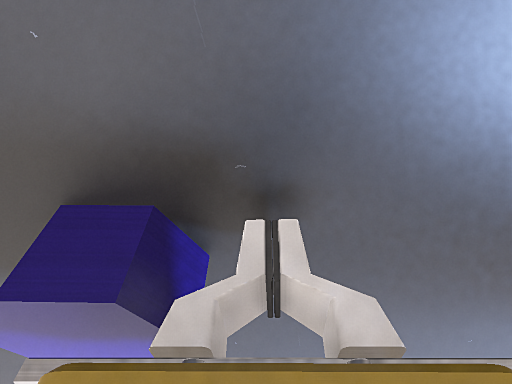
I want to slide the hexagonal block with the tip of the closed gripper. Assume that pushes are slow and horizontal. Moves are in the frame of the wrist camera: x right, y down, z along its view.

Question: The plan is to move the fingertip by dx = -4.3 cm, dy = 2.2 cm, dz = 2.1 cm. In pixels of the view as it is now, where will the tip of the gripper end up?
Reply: (170, 284)

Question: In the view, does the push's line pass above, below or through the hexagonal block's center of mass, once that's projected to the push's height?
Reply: Below it

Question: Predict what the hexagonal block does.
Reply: It slides, and turns clockwise by about 30° (seen from above).

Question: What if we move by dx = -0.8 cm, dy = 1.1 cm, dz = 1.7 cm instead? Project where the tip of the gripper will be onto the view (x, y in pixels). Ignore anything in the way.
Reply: (250, 260)

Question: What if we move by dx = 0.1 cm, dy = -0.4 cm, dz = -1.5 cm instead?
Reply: (276, 236)
